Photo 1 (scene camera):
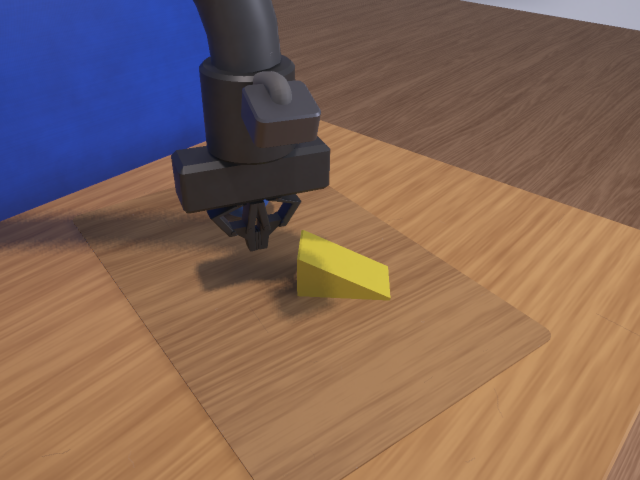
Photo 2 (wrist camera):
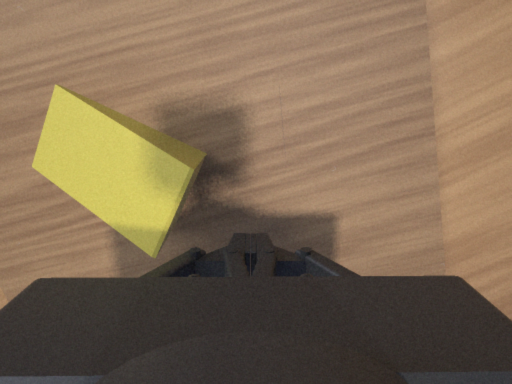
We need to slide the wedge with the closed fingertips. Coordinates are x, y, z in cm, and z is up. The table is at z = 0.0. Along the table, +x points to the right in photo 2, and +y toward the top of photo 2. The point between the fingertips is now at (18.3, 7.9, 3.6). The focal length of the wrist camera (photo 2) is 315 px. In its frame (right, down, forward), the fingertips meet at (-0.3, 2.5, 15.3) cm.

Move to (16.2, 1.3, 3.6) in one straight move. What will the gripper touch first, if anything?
Nothing

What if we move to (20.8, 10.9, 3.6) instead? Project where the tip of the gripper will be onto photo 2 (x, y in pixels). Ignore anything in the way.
(304, 186)

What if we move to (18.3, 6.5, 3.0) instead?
(250, 264)
